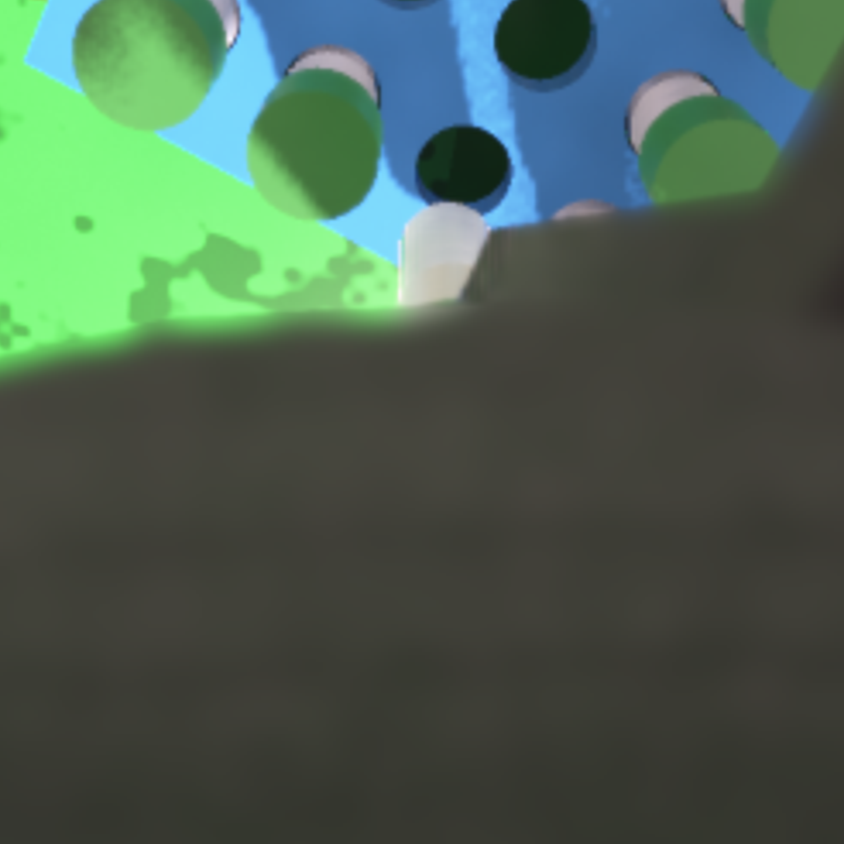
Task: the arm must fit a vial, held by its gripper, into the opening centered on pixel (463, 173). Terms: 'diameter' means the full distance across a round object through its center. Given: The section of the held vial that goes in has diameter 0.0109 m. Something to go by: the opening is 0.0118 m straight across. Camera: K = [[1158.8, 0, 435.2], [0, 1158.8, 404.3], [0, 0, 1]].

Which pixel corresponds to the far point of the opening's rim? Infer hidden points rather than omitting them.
[466, 220]
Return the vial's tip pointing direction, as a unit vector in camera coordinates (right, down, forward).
[-0.02, -0.45, 0.89]
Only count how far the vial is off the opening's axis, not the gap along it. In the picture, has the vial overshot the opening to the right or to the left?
It has overshot to the left.
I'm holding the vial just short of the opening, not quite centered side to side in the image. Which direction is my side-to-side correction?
Rightward.
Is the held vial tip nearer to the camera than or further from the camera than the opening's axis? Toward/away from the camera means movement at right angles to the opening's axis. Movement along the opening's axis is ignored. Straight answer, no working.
Further
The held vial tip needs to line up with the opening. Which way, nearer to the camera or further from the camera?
Nearer
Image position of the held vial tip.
[446, 245]
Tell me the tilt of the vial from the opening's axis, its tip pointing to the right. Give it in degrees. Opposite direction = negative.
-1
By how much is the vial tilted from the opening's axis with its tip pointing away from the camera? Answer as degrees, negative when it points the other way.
2
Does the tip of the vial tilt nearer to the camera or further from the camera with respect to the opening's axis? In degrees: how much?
2° further
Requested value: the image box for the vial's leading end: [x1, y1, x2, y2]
[405, 205, 488, 284]
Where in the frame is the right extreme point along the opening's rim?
[512, 170]
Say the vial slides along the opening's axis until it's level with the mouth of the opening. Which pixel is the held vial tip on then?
[446, 222]
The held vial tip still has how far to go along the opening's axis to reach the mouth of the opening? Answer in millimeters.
8 mm
